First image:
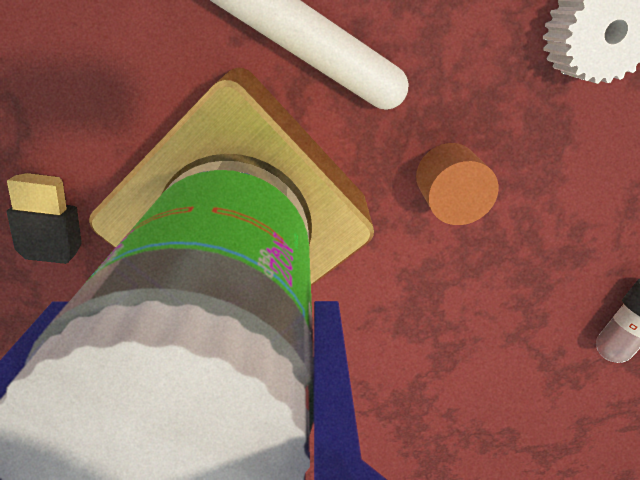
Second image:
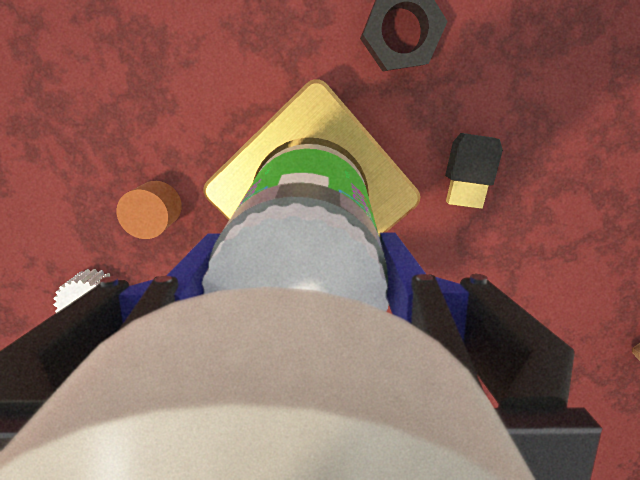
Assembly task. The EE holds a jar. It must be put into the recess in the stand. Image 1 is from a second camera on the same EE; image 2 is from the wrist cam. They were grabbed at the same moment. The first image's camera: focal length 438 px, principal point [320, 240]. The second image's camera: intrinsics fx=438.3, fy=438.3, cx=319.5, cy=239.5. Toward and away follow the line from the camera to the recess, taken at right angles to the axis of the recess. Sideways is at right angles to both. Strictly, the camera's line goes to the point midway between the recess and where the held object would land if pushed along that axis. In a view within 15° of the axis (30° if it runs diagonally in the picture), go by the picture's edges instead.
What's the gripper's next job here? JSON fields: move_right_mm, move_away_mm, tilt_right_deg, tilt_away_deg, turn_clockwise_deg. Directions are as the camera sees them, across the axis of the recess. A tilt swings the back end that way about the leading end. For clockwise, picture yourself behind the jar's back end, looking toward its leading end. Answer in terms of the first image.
{"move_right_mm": 0.2, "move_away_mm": 0.5, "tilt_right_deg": 0, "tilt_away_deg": 4, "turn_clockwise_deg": 0}
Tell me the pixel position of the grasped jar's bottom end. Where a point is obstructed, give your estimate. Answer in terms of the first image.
[233, 233]
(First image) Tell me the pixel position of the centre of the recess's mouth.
[235, 228]
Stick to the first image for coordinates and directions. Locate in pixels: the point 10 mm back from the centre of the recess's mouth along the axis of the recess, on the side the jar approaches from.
[231, 239]
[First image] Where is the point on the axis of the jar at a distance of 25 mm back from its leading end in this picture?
[223, 261]
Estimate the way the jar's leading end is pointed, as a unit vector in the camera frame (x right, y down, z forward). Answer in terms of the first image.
[-0.04, -0.43, 0.90]
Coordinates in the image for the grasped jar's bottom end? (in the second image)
[309, 200]
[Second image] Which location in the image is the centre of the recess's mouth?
[310, 197]
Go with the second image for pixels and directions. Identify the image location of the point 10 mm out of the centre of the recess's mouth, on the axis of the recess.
[309, 201]
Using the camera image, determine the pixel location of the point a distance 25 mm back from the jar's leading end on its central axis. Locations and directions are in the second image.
[307, 216]
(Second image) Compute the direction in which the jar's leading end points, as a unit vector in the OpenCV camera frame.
[0.02, -0.39, 0.92]
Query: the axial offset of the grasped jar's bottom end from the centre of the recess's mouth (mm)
5.9 mm
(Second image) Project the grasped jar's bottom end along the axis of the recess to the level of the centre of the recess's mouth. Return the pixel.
[310, 198]
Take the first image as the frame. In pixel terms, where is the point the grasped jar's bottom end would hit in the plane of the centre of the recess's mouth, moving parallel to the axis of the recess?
[235, 226]
